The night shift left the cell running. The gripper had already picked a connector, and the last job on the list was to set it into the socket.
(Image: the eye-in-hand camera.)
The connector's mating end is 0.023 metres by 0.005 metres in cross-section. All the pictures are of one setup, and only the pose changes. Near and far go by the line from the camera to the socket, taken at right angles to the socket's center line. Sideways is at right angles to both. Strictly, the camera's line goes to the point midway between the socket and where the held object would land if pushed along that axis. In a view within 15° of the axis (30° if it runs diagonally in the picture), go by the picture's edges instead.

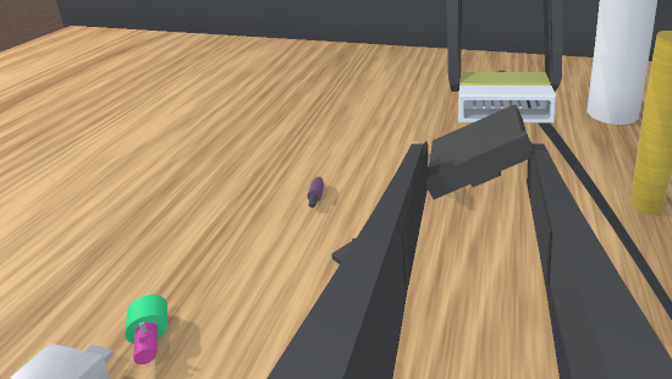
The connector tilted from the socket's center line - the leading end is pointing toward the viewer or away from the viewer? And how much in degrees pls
2° toward

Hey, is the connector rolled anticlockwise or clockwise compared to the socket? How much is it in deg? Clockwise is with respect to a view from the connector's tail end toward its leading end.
25° anticlockwise

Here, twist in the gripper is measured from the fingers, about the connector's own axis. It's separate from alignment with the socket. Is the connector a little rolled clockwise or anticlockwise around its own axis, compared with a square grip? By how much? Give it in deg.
25° anticlockwise

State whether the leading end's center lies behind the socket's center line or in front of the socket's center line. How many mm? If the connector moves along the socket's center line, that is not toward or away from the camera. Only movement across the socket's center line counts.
1.0 mm behind

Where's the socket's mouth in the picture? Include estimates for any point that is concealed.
(507, 109)

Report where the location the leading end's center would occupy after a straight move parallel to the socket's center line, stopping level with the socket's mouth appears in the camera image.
(477, 115)

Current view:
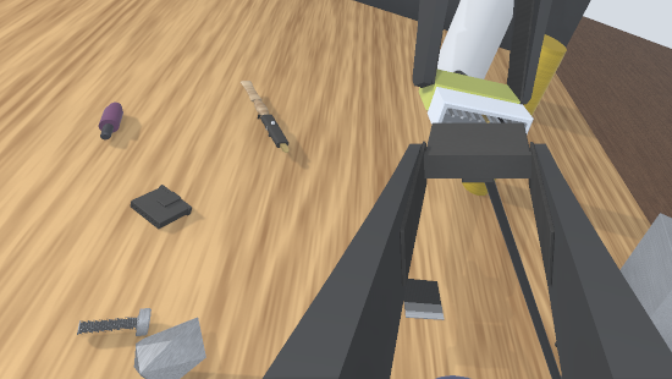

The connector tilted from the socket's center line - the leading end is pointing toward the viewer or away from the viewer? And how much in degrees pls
15° away

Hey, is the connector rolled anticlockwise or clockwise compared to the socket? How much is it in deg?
19° anticlockwise

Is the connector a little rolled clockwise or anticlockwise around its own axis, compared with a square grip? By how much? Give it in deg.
0°

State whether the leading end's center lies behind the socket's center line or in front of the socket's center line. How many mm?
2.0 mm in front

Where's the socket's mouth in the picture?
(485, 124)

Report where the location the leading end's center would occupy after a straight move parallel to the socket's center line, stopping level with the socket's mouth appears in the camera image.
(473, 123)

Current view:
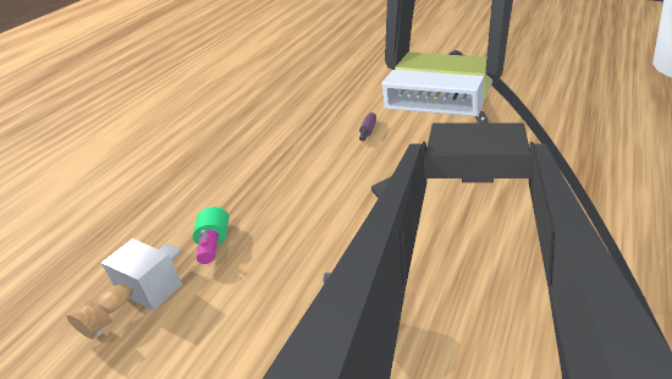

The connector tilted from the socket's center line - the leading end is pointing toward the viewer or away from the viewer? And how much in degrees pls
12° away

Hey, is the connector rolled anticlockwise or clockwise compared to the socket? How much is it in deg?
1° clockwise

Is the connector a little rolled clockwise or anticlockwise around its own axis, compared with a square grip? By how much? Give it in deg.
0°

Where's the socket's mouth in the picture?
(429, 99)

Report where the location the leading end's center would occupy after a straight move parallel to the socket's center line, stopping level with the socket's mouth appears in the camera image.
(484, 117)

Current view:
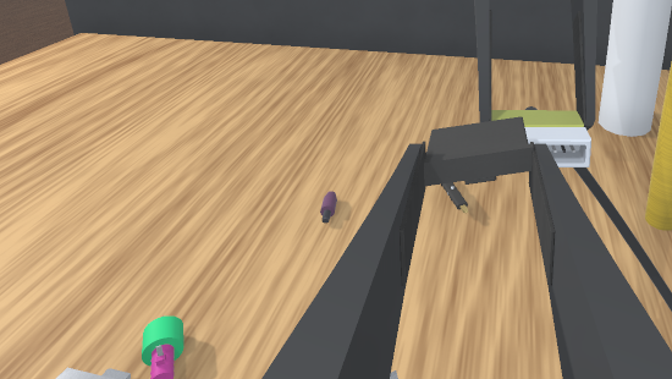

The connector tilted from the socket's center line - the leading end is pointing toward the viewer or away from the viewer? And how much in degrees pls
0°

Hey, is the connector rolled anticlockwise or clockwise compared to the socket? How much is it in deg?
9° anticlockwise

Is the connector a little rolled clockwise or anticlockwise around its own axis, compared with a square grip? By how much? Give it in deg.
9° anticlockwise

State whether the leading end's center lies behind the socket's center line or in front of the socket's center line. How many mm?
10.4 mm in front

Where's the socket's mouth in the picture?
(541, 154)

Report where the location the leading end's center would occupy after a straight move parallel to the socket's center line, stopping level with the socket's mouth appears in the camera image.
(478, 125)

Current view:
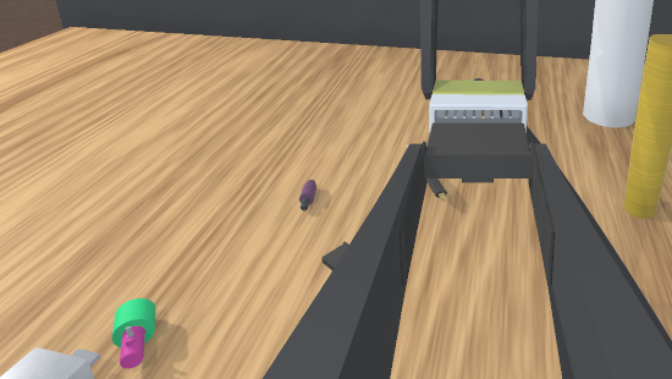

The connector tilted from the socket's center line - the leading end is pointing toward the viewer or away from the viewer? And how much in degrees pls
0°

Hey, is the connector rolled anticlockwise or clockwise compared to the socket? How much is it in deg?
0°

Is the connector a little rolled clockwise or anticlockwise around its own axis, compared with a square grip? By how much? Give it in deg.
0°

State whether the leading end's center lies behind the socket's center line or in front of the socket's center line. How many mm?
0.0 mm

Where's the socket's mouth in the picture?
(478, 119)

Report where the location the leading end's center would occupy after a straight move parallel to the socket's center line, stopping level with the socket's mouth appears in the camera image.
(478, 119)

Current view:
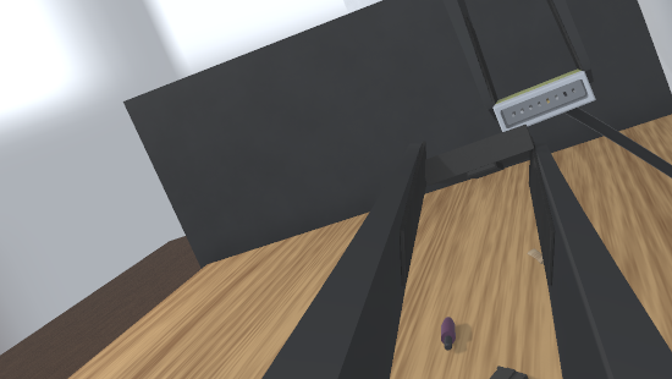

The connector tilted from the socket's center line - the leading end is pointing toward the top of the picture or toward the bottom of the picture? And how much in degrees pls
15° down

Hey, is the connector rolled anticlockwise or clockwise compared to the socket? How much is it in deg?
2° clockwise

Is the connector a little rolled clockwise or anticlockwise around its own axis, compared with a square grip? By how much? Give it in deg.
18° anticlockwise

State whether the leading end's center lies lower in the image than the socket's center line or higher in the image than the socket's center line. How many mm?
13.5 mm lower

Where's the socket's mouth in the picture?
(544, 104)

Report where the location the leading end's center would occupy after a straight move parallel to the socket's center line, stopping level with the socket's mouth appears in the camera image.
(494, 154)

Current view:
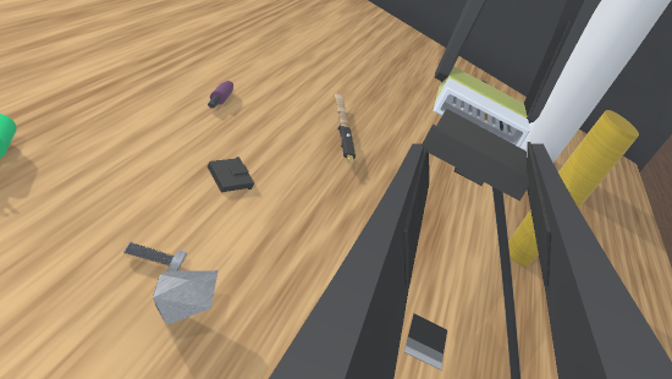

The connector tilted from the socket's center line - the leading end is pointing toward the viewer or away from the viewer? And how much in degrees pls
7° away

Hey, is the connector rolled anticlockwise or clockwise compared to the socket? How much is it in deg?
1° anticlockwise

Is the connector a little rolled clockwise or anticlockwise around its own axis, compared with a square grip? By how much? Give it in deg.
28° clockwise

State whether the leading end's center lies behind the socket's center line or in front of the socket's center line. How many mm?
0.0 mm

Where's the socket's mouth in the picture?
(482, 121)

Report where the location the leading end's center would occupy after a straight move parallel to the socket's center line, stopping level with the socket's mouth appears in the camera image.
(482, 121)

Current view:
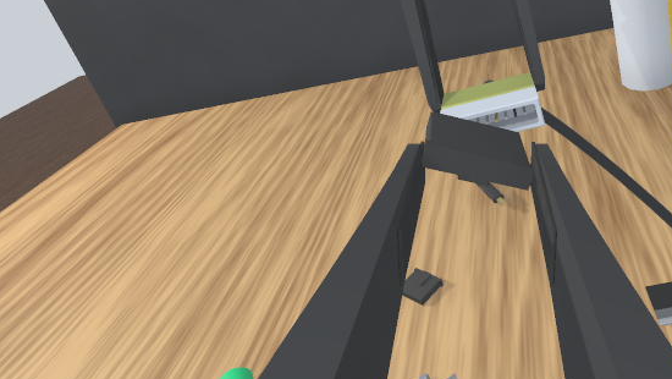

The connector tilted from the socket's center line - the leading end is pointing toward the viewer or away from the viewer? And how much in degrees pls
2° toward

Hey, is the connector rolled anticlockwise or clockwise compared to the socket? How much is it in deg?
31° clockwise

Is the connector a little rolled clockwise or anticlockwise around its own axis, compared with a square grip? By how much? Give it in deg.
16° clockwise

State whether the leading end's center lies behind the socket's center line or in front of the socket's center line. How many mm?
0.9 mm behind

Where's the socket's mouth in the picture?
(492, 123)

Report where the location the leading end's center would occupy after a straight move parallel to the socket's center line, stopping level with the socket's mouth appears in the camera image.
(473, 127)
